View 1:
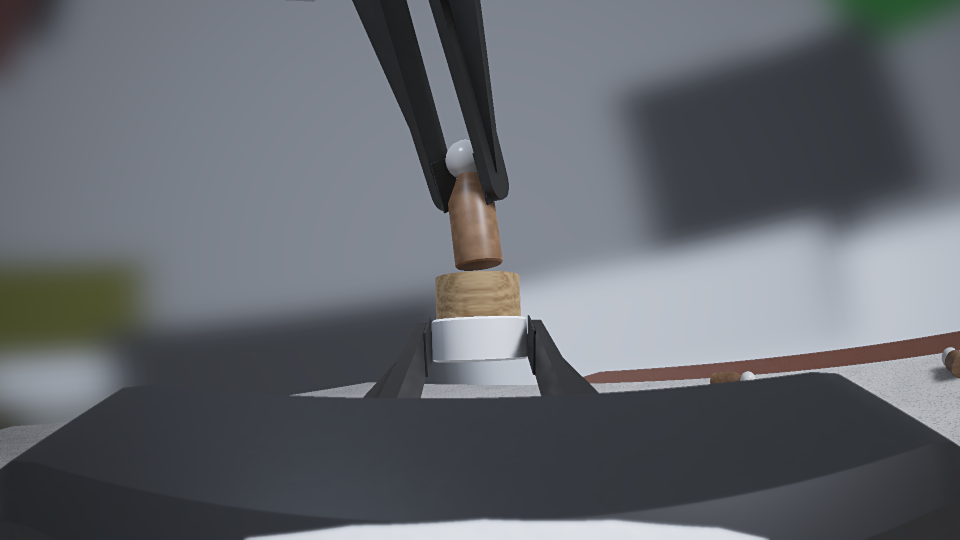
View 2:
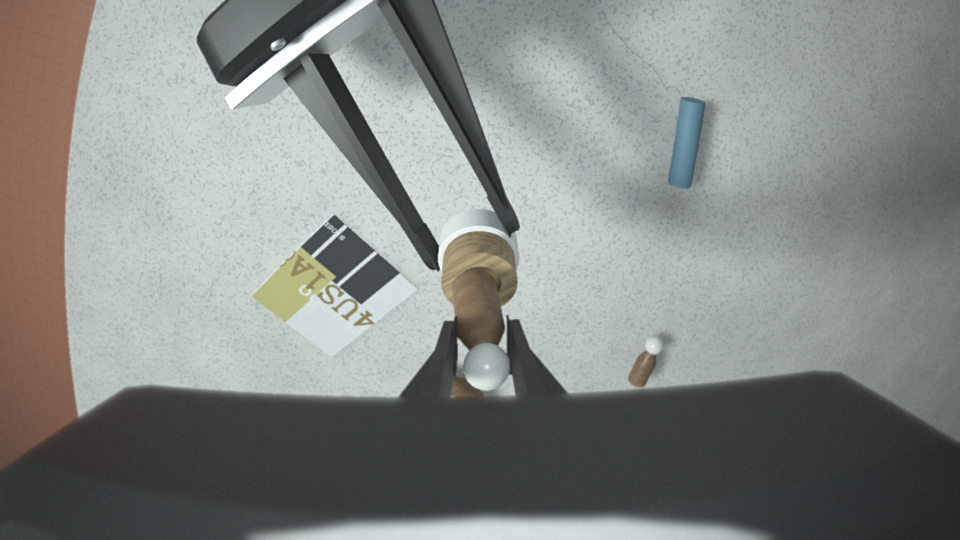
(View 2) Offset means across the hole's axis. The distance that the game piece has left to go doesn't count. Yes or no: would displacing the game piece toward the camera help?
No
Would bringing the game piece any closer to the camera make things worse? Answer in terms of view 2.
Yes
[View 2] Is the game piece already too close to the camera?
Yes
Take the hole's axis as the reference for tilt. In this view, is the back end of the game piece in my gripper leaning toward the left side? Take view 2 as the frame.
No
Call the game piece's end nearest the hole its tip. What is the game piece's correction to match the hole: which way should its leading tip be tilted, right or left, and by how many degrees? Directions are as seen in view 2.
Right, 6 degrees
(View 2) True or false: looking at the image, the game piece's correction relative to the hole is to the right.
True
